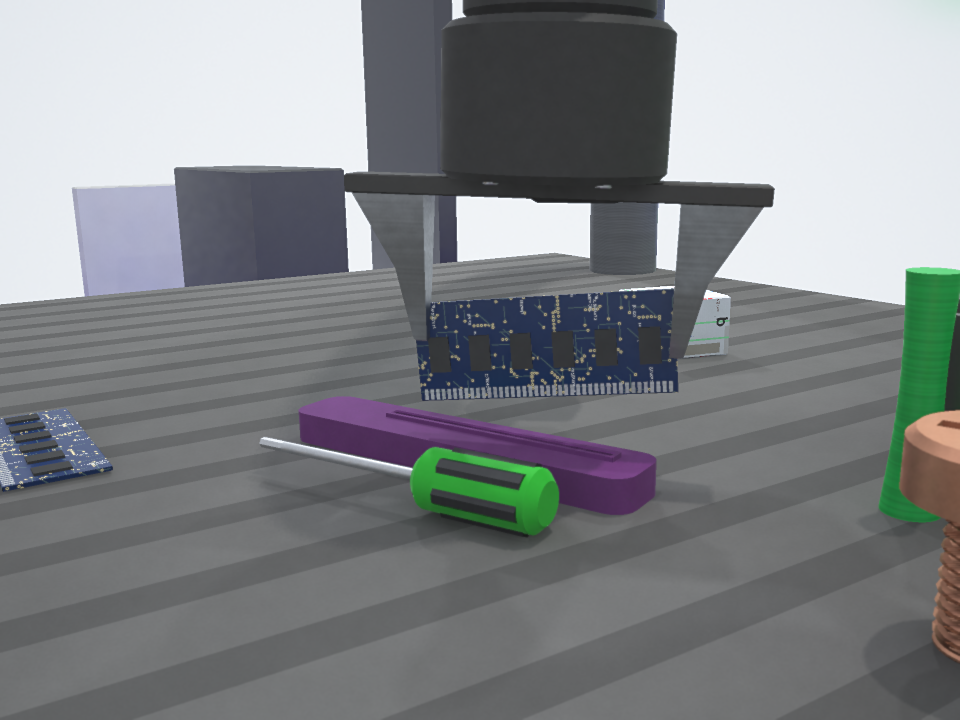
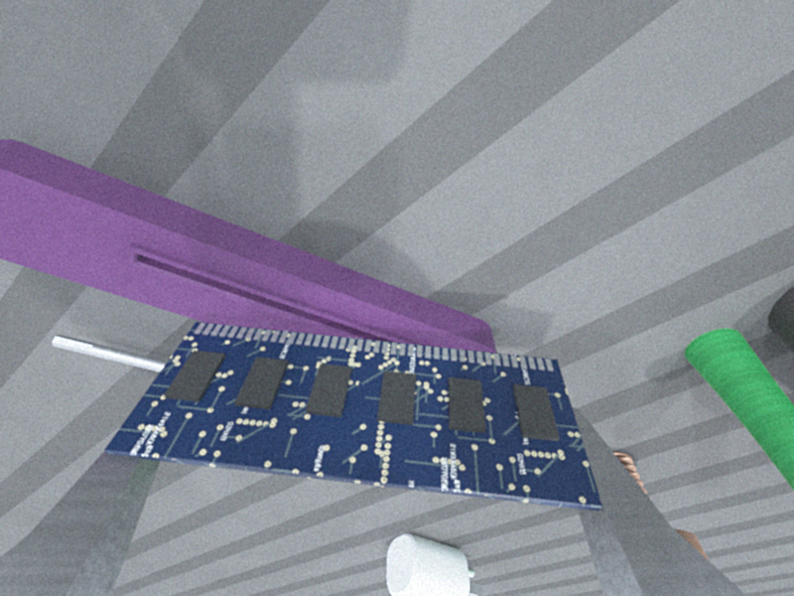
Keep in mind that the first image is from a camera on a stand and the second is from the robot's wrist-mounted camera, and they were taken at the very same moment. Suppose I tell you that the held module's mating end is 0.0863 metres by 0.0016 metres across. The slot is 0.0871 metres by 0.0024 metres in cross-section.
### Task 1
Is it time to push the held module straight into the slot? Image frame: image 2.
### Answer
No. Swing the held module's back end 4.6° to the right, pivoting on its leading end. Roll it 22.6° clockwise, as seen from its back end. Move the held module 16.1 mm to the left and 6.8 mm away from the viewer. Then guide it straight in.
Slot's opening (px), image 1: (494, 430)
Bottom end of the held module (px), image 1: (546, 396)
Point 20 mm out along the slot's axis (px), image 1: (494, 373)
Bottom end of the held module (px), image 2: (374, 342)
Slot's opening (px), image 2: (313, 318)
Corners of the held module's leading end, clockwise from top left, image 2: (204, 322), (548, 357), (546, 362), (206, 326)
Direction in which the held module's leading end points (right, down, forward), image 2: [0.08, -0.62, 0.78]
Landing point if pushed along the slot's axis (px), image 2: (376, 309)
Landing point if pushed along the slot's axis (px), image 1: (546, 429)
